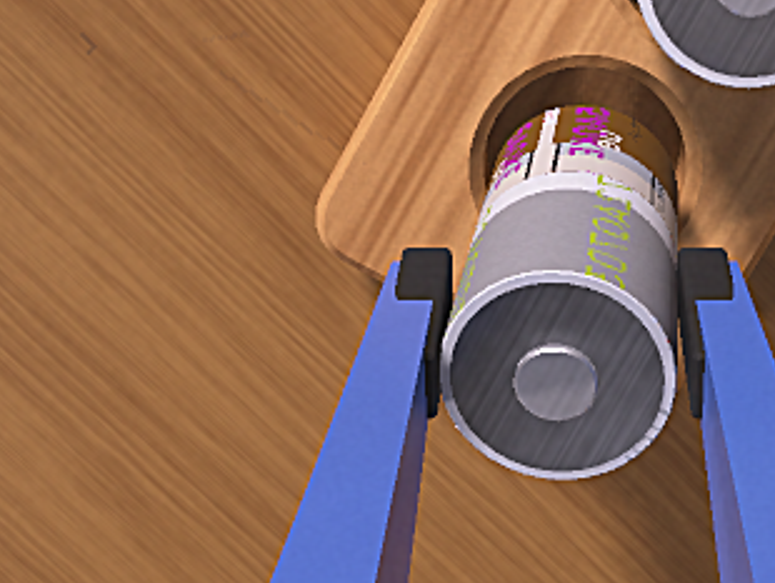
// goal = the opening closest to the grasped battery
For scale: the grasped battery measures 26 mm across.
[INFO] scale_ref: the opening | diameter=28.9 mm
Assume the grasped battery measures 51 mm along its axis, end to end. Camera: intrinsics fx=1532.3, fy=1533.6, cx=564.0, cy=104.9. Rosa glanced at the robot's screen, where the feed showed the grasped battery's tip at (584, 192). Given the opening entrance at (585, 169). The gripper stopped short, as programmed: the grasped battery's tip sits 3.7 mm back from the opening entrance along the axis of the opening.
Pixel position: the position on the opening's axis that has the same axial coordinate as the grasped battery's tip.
(585, 176)

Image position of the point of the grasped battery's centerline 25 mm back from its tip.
(572, 274)

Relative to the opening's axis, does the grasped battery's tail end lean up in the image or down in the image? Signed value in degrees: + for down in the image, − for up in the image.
9

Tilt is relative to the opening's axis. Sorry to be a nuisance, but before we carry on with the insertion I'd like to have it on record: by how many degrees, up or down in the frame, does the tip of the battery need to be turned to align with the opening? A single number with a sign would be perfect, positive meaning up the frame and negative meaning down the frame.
-9°

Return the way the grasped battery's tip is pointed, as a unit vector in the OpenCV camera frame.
[0.07, -0.35, 0.93]

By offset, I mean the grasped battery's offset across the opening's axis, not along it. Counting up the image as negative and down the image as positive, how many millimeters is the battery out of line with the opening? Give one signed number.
+2.2 mm

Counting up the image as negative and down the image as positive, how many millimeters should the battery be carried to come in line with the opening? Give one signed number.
-2.2 mm

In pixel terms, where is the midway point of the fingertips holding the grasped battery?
(564, 276)

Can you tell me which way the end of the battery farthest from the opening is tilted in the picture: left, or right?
Left

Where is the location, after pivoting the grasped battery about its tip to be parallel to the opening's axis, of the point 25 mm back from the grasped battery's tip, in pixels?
(588, 245)

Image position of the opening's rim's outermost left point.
(482, 169)

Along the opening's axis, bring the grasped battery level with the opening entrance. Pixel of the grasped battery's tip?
(583, 185)
